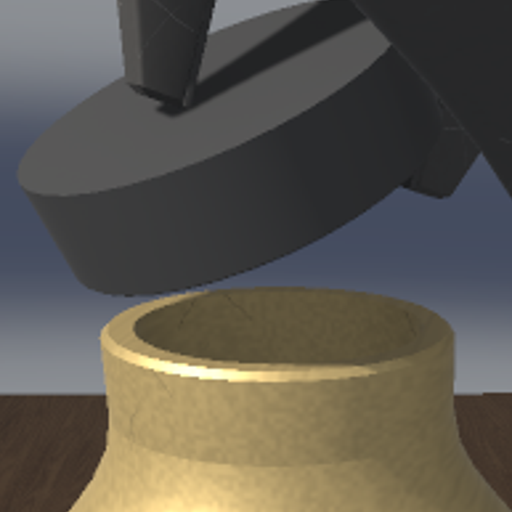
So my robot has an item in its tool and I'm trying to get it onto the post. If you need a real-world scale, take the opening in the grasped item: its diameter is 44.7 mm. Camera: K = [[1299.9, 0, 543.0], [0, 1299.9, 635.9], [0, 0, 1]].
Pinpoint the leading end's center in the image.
(257, 187)
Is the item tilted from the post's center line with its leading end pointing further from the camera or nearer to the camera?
Further
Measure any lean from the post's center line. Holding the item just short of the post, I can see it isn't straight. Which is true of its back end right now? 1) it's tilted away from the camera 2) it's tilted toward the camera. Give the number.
2
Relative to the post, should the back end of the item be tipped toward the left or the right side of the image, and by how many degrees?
Toward the right side, 22 degrees
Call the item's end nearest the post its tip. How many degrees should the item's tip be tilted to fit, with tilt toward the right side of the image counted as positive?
-22°
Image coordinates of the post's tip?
(281, 324)
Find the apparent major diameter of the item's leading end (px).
399
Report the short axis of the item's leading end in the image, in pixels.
133
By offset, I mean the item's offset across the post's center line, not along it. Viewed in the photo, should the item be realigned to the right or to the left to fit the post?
Right
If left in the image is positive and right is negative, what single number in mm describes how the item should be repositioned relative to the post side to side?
-2.0 mm
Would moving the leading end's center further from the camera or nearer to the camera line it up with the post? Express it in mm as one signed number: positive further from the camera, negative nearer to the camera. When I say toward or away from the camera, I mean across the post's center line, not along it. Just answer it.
0.7
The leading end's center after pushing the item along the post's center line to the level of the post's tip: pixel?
(265, 326)
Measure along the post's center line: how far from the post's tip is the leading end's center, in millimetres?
16.7 mm
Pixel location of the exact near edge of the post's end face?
(284, 371)
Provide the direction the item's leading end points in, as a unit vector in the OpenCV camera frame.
[0.30, 0.70, 0.64]
